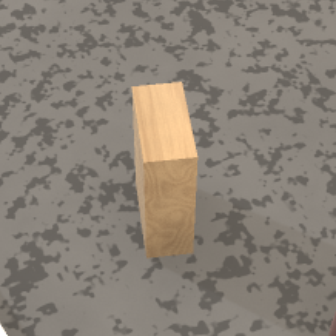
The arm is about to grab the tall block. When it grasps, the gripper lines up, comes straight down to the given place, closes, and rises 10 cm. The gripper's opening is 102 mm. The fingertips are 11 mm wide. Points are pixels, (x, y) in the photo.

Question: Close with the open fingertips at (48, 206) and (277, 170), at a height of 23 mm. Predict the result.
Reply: It's held firmly, and lifts cleanly.
